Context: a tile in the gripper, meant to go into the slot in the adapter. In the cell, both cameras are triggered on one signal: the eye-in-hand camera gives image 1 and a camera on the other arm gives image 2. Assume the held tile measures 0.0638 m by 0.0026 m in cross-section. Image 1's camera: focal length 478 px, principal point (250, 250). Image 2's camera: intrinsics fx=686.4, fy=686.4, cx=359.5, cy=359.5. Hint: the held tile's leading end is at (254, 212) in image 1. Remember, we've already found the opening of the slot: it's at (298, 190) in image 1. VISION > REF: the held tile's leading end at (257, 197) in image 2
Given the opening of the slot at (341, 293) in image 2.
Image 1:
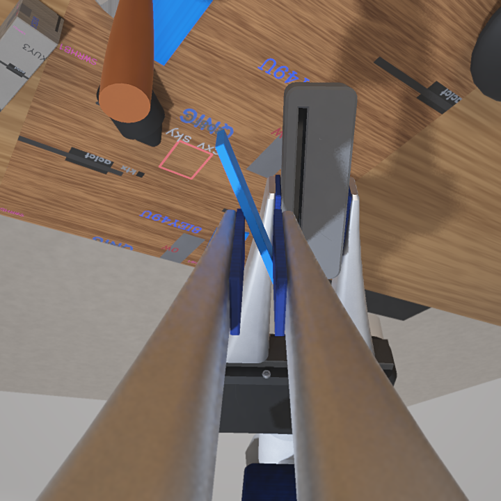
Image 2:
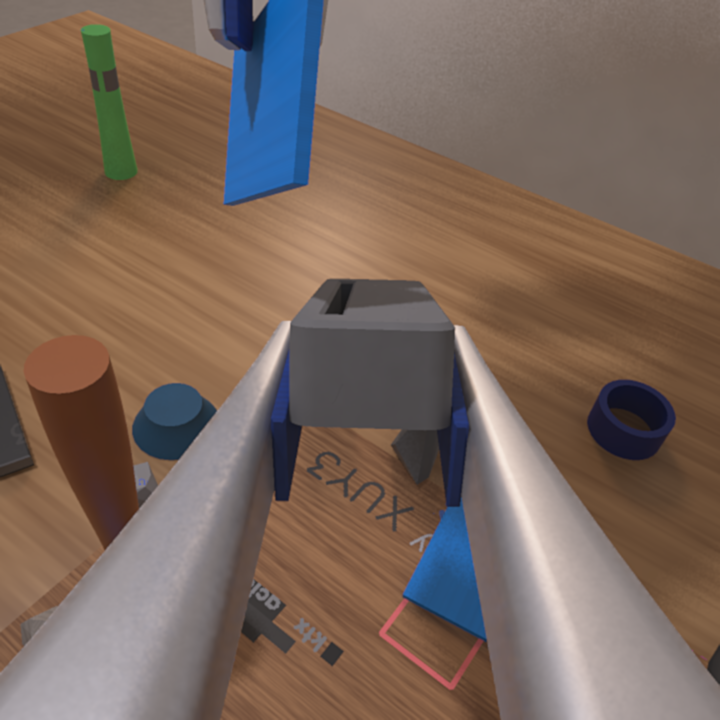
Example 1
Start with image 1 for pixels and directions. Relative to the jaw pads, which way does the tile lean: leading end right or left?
Left
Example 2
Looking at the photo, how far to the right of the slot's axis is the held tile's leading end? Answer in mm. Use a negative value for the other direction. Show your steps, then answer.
Leading end at (254, 212), slot at (298, 190)
Gap along the axis ≈ 19.7 mm
Pushed straight in, it lands at (255, 195)
Its miss has a component of 43.8 px left
Scale that way ≈ 2.47 px/mm
Offset = 43.8 / 2.47 = 17.7 mm
Answer: -17.7
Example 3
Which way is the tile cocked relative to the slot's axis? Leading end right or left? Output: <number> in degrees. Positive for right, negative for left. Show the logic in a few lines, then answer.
Leading end at (254, 212)
30 mm back along its center line: (259, 238)
If it were straight, that would be at (253, 244)
The difference has a component of 7.4 px right
At about 3.2 px/mm, that's 7.4 / 3.2 = 2.3 mm
Its back end leans asin(2.3 / 30) = 4° that way, so its leading end points left
Answer: -4
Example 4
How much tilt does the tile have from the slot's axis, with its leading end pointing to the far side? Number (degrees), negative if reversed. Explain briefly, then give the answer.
If it were straight, the tile would be seen about 20° from end-on
It's seen about 16° from end-on
Its back end leans 20 - 16 = 4° to the near side, so its leading end points to the far side
Answer: 4
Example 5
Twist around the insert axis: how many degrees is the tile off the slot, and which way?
22°, counterclockwise
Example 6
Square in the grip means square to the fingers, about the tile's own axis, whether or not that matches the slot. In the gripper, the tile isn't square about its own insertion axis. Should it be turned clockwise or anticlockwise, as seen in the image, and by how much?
clockwise, 22°
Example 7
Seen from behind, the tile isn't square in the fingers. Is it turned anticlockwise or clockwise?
anticlockwise
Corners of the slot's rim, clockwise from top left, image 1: (298, 108), (307, 108), (298, 262), (291, 262)
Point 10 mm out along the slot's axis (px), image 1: (300, 198)
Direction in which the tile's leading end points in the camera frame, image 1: [-0.05, -0.35, 0.94]
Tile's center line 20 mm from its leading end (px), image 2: (264, 96)
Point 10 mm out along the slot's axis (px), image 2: (342, 246)
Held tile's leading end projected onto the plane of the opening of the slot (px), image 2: (257, 292)
